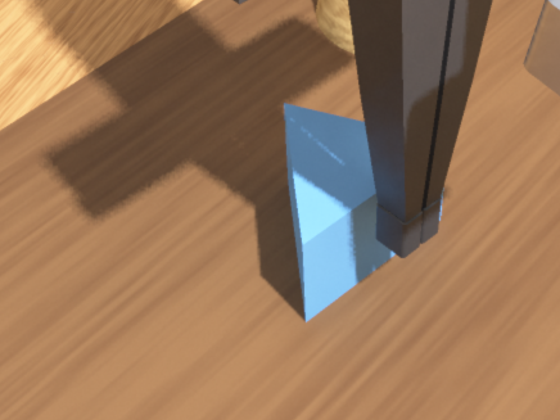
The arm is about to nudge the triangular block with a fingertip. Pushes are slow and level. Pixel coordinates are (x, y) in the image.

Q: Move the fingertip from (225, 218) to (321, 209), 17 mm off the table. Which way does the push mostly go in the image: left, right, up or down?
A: right

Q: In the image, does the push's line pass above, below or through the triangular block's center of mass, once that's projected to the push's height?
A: Through it

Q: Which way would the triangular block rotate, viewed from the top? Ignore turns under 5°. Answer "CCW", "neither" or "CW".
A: neither
